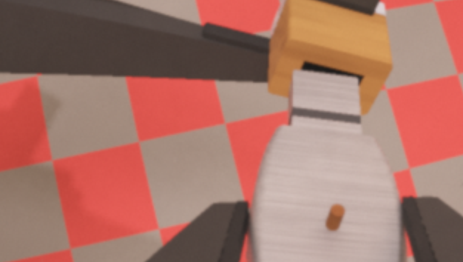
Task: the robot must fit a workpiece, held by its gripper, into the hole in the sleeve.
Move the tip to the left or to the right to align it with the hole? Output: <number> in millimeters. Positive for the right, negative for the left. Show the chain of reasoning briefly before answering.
Tip at (322, 83), hole at (329, 78)
Gap along the axis ≈ 7.6 mm
Pushed straight in, it lands at (322, 60)
Its miss has a component of 6.8 px to the left
Scale that way ≈ 4.39 px/mm
Offset = 6.8 / 4.39 = 1.5 mm
So: 1.5
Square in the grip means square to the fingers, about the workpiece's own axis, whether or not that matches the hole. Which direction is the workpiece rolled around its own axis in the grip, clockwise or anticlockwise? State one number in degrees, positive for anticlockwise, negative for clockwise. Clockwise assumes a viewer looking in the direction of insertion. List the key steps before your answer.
Across its tip, its midline runs from (292, 79) to (352, 87)
Square in the fingers, that would run from (292, 84) to (353, 83)
So it's rolled about 12° clockwise
So: -12
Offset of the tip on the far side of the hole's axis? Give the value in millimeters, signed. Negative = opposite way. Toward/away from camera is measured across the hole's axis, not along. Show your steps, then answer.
Tip at (322, 83), hole at (329, 78)
Gap along the axis ≈ 7.6 mm
Pushed straight in, it lands at (322, 60)
Its miss has a component of 18.3 px nearer to the camera
Scale that way ≈ 3.26 px/mm
Offset = 18.3 / 3.26 = 5.6 mm
So: -5.6
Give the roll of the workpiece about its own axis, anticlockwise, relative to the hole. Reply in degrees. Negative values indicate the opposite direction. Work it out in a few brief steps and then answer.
Across its tip, its midline runs from (292, 79) to (352, 87)
Matched to the hole, that would run from (293, 76) to (351, 90)
So it's rolled about 8° anticlockwise
So: 8
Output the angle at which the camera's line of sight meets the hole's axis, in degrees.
43
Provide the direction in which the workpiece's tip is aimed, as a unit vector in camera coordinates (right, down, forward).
[0.01, -0.72, 0.69]
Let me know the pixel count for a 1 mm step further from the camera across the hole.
3.2
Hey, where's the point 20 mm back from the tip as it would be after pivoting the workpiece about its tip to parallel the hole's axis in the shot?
(324, 153)
